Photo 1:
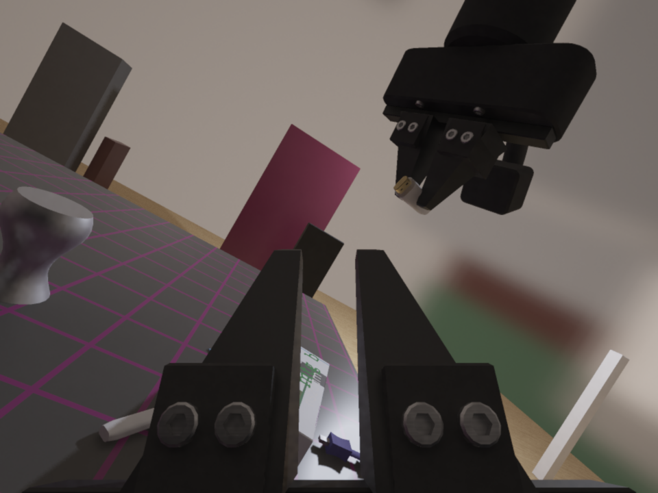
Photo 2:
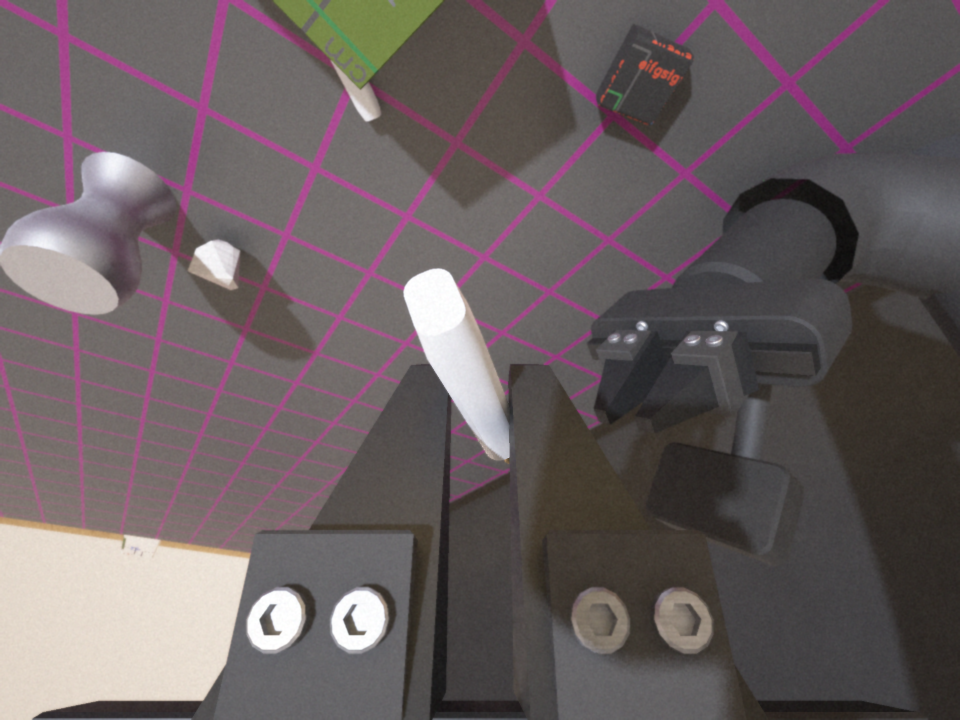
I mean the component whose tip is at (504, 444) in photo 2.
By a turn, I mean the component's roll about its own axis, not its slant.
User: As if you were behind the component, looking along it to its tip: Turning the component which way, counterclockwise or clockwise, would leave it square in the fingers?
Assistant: Clockwise
